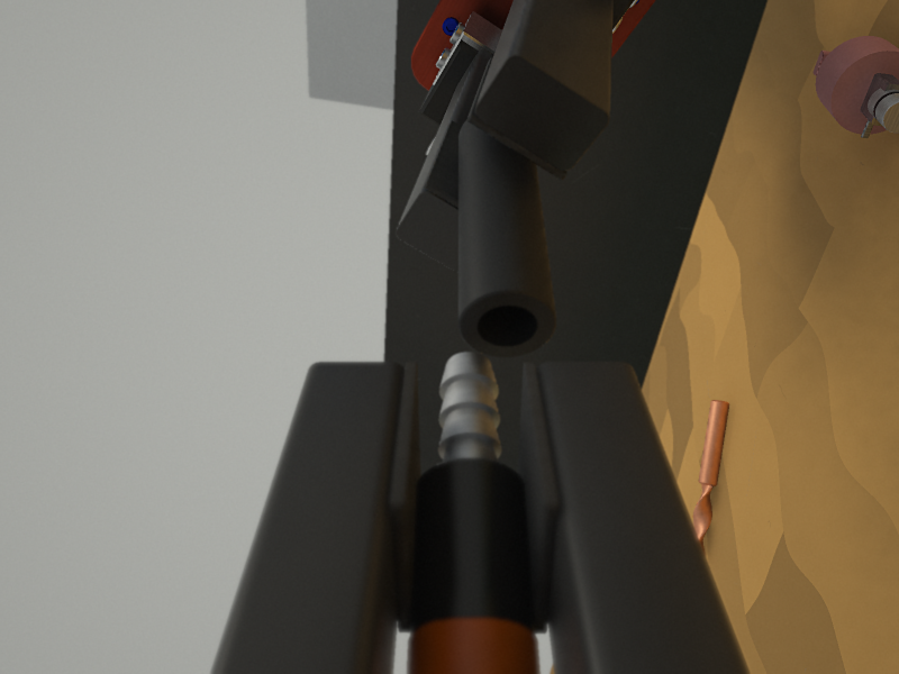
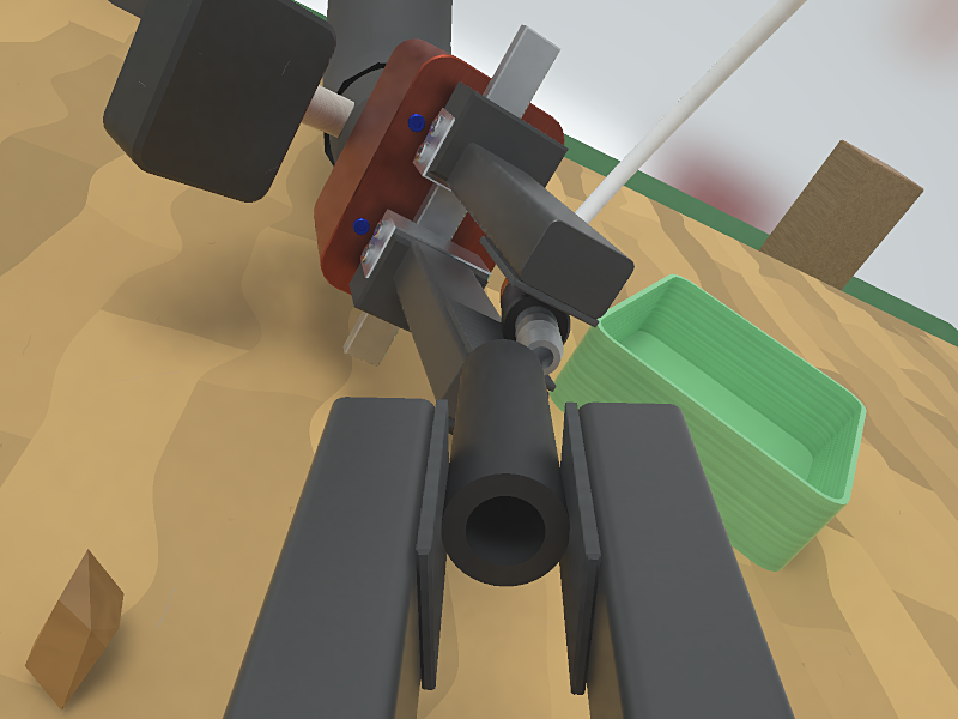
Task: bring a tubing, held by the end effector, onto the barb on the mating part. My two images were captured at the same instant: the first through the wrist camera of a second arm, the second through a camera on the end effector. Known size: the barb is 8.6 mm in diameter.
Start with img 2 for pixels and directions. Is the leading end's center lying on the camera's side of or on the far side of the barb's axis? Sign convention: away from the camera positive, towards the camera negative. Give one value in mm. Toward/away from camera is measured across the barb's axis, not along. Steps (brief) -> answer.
Img 2: leading end at (502, 378), barb at (541, 358)
Img 1: leading end at (507, 326), barb at (468, 366)
Let g be the gap along the axis, d the offset away from img 2's camera, and s the offset to the right in img 2
s ≈ -7.3 mm
In img 2 it looks 2.4 mm out along the axis: 0.32 g + 0.94 d + 0.08 s = 2.4
In img 1 it looks 5.9 mm out along the axis: 0.77 g - 0.39 d - 0.51 s = 5.9
Solving: g = 3.8 mm, d = 1.9 mm
Answer: 1.9
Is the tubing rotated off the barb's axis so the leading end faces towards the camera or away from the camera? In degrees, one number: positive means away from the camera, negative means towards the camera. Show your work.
If it were straight, the tubing would be seen about 20° from end-on
It's seen about 20° from end-on
Its back end leans 20 - 20 = 0°
Answer: 0
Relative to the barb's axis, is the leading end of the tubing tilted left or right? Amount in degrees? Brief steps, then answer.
Leading end at (502, 378)
50 mm back along its center line: (505, 529)
If it were straight, that would be at (504, 528)
The difference has a component of 0.5 px right
At about 8.8 px/mm, that's 0.5 / 8.8 = 0.1 mm
Its back end leans asin(0.1 / 50) = 0° that way
Answer: 0 degrees
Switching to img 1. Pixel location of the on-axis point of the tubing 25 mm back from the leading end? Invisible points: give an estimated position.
(500, 221)
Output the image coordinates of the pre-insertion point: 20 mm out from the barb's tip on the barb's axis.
(467, 276)
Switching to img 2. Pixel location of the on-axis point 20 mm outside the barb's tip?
(548, 399)
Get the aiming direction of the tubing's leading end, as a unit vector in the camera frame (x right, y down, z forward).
[0.03, -0.31, 0.95]
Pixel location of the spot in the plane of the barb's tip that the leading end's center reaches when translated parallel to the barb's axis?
(502, 371)
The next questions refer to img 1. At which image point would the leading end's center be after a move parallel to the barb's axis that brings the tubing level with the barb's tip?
(508, 345)
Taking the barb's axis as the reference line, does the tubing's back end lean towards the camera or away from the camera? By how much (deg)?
0 degrees
